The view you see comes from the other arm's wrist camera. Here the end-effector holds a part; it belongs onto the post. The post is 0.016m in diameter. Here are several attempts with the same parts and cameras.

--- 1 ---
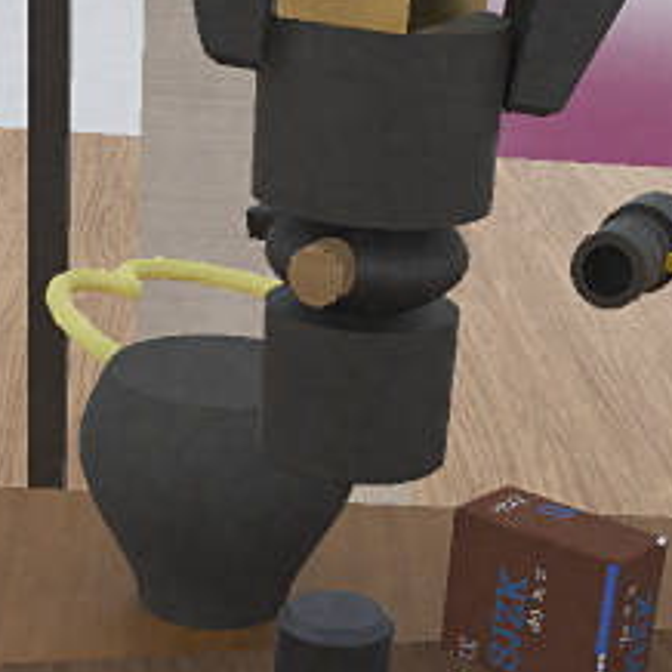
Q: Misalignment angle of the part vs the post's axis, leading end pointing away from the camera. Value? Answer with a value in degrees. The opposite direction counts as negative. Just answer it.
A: 0.0

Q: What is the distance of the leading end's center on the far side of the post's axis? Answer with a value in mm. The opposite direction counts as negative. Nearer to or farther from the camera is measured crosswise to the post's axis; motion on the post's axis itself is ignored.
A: 0

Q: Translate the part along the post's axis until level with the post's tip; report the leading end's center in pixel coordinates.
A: [338, 609]

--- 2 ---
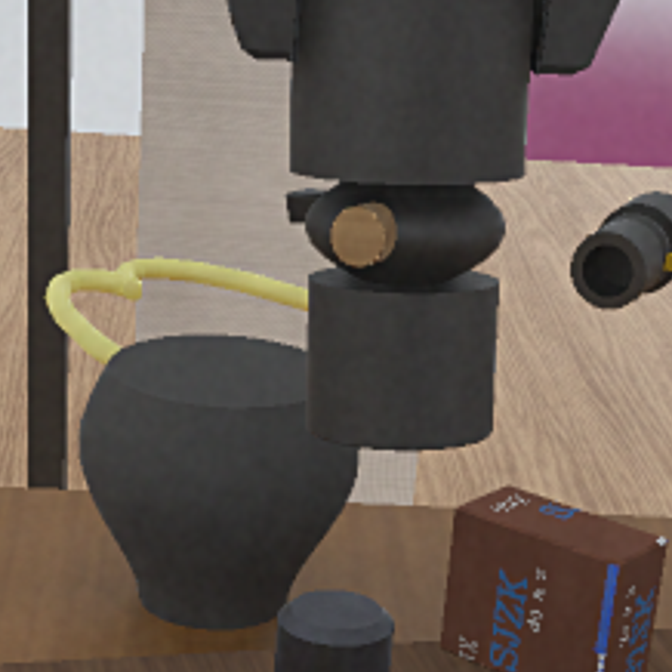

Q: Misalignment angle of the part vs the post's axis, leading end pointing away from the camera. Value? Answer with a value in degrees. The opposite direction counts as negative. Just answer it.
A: -6.7

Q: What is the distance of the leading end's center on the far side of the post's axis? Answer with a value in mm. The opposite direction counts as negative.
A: +5

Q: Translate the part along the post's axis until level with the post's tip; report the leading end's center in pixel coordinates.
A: [383, 598]

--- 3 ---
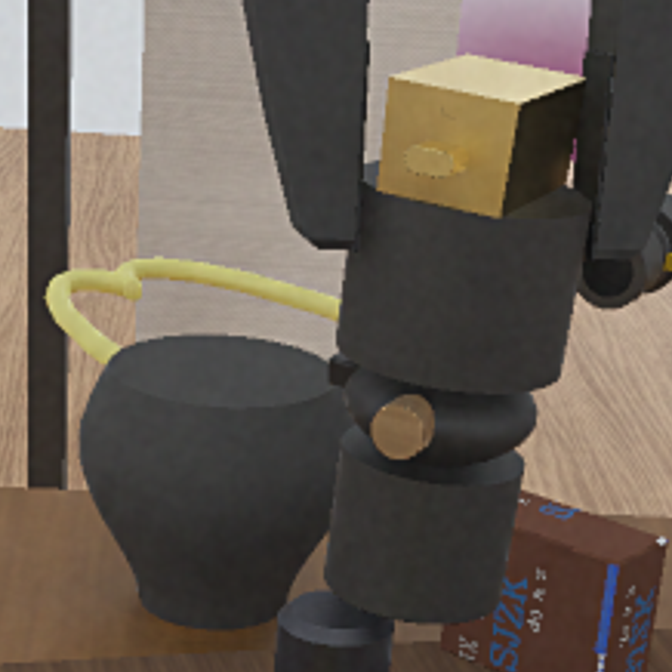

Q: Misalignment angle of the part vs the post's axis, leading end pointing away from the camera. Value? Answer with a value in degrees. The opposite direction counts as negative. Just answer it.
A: -0.6

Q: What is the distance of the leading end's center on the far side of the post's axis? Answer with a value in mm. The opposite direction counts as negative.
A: +5

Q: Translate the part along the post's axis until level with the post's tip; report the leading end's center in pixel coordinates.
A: [410, 600]

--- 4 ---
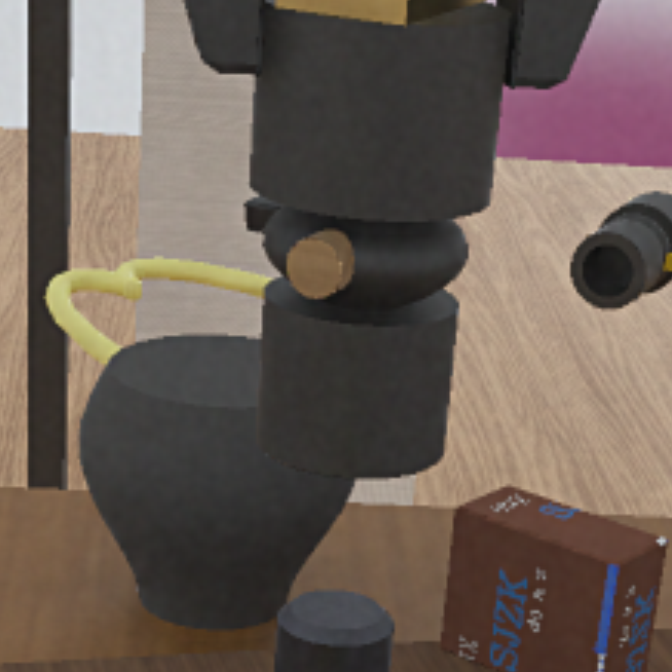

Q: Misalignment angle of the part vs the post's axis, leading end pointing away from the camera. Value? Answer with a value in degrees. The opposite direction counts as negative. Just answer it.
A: 0.0

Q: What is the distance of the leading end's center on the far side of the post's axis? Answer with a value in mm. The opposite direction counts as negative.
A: 0

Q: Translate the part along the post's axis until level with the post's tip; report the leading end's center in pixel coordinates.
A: [336, 610]

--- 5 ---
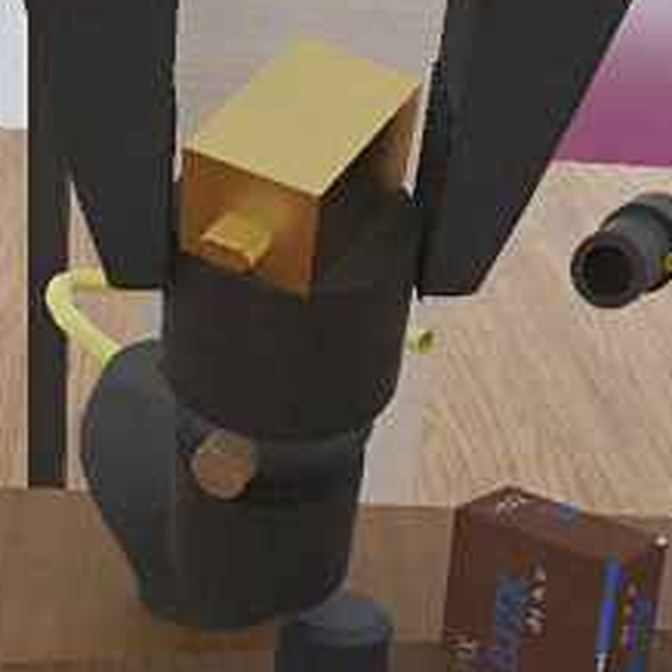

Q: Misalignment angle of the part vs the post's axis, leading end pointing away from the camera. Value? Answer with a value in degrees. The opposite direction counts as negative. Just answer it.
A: +20.8

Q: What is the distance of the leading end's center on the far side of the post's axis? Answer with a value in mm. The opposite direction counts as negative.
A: +4

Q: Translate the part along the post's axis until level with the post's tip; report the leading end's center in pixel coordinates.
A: [257, 589]

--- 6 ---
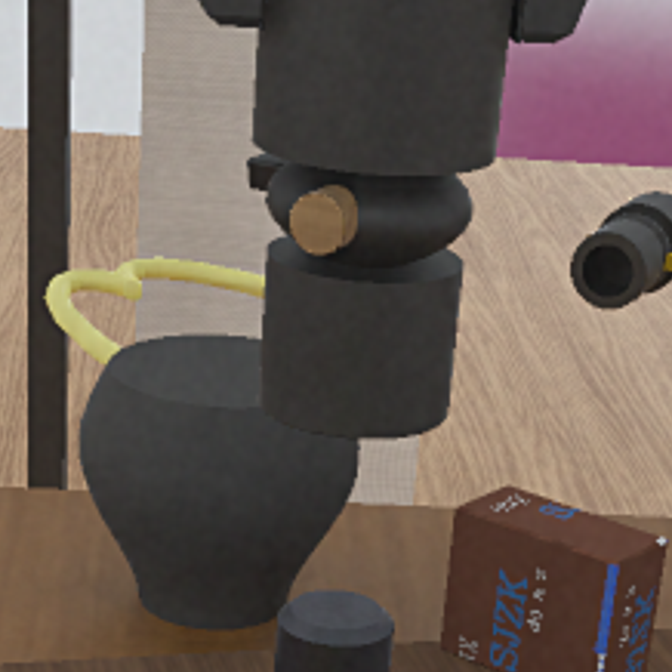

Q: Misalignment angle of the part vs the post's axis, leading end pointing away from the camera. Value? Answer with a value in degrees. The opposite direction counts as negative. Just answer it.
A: 0.0

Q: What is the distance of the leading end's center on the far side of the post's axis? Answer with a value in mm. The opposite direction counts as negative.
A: 0

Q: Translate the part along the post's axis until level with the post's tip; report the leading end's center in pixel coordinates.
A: [336, 609]
